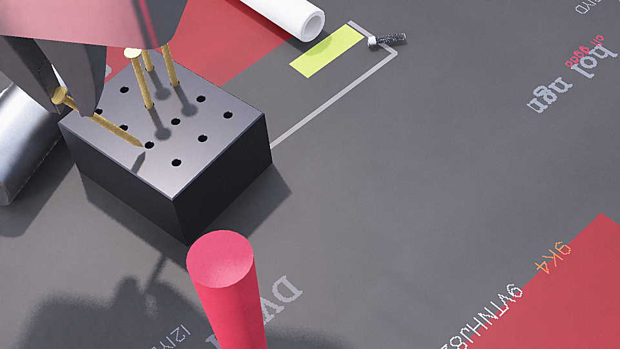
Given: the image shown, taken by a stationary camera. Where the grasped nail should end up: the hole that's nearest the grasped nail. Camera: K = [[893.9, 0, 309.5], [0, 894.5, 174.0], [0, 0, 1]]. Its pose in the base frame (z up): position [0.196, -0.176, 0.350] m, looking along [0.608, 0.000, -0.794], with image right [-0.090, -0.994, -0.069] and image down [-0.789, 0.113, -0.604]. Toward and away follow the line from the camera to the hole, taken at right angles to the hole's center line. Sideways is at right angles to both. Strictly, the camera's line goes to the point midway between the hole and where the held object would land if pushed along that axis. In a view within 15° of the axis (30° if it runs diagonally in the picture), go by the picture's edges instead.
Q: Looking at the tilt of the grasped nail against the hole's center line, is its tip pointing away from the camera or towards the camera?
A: Away
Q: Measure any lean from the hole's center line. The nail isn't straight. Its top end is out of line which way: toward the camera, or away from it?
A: toward
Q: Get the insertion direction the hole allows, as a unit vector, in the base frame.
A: [0.00, 0.00, -1.00]
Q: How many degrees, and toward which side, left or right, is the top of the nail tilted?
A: 28 degrees, left
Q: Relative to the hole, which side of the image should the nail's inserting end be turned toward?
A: Left
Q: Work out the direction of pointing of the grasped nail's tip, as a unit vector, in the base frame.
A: [0.15, -0.44, -0.88]
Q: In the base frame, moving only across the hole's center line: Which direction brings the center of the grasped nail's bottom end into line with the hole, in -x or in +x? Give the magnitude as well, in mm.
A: +x, 2.5 mm
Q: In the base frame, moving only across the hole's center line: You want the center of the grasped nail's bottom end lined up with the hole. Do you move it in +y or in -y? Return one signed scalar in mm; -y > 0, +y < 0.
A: +2.3
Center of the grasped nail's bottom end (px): x=143, y=146
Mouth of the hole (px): x=149, y=144
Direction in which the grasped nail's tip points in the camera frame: [0.49, 0.36, 0.80]
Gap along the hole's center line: 2.2 mm
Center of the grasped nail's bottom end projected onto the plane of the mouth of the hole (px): x=144, y=149
